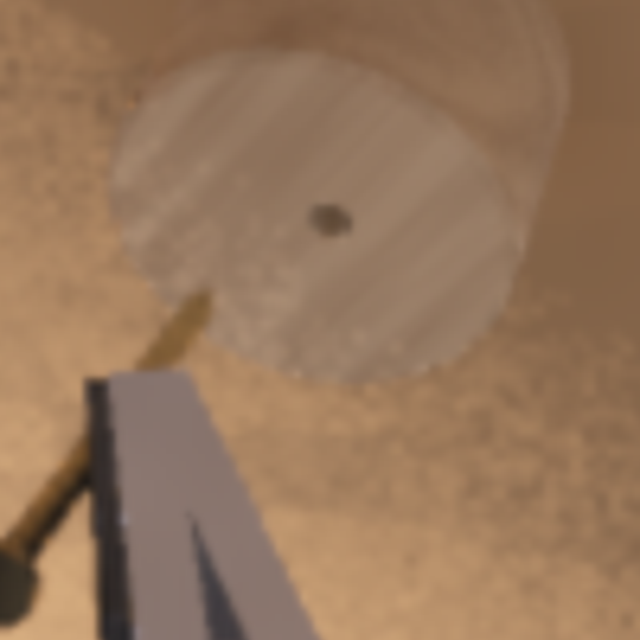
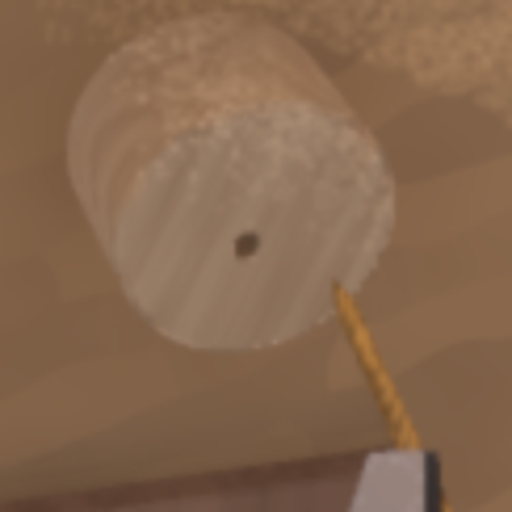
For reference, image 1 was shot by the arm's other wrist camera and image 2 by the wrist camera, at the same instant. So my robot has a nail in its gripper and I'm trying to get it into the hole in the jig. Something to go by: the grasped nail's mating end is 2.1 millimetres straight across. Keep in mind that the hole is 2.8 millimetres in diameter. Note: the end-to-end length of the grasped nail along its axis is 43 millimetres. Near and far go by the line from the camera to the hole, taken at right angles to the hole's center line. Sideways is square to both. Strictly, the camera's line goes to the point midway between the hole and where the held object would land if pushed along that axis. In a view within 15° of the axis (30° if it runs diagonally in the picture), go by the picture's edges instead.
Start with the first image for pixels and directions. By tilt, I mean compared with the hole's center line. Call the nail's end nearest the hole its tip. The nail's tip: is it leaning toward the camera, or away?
away
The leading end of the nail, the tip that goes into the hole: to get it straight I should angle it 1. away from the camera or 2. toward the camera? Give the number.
2
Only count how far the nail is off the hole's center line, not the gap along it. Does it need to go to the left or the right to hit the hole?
right
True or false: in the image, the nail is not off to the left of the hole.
False
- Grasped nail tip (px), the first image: [212, 290]
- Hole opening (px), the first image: [329, 222]
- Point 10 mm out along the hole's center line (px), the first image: [290, 320]
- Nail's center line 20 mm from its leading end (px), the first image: [122, 411]
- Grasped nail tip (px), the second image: [332, 278]
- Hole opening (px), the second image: [246, 247]
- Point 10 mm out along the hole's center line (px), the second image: [281, 304]
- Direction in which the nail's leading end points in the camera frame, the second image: [-0.39, -0.75, 0.52]
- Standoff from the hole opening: 9 mm
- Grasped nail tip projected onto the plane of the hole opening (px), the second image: [300, 230]
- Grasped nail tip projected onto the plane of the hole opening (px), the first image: [248, 208]
